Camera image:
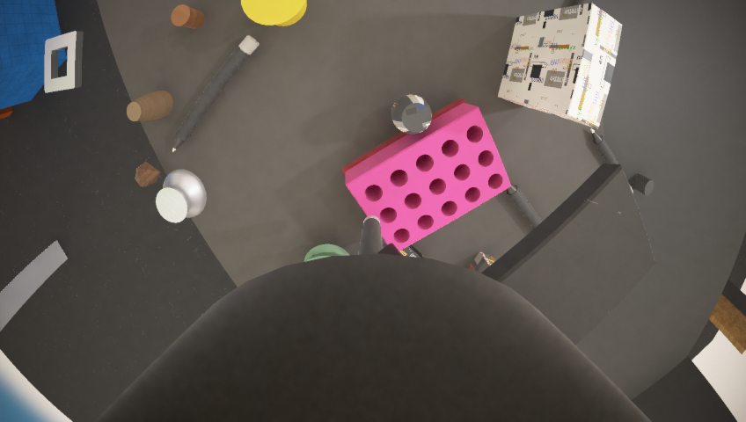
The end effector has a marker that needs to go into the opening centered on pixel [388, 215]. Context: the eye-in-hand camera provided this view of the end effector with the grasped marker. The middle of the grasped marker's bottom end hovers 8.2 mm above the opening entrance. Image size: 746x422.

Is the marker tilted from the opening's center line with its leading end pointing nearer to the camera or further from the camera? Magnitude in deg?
17° further
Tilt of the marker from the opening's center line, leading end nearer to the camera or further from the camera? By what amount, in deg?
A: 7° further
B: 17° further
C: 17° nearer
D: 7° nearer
B
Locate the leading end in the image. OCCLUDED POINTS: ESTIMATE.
(371, 223)
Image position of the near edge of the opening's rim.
(386, 207)
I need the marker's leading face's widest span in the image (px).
14
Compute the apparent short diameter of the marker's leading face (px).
14
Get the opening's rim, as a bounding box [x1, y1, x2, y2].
[379, 207, 396, 223]
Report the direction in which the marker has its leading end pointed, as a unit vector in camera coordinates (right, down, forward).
[0.00, -0.15, 0.99]
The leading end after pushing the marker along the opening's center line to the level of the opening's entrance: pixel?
(370, 218)
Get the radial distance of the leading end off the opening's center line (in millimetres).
13.7
